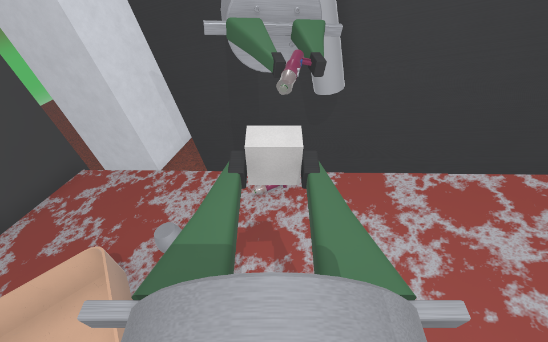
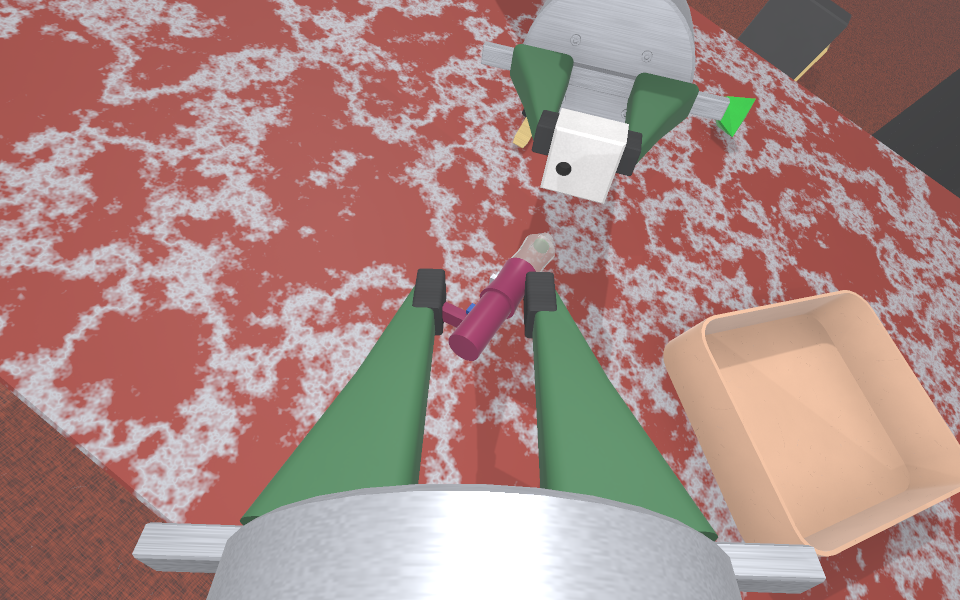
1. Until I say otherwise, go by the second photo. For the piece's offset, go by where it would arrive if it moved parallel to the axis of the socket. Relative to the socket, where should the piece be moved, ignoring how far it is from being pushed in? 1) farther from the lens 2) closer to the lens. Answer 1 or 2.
1
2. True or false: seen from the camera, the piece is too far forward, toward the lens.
True
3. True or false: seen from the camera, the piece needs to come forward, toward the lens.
False
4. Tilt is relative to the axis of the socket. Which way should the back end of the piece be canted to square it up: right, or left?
It should be canted right.
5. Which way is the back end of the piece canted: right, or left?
It's canted left.
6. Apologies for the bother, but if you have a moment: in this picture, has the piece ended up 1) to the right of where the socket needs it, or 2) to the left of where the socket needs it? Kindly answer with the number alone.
1
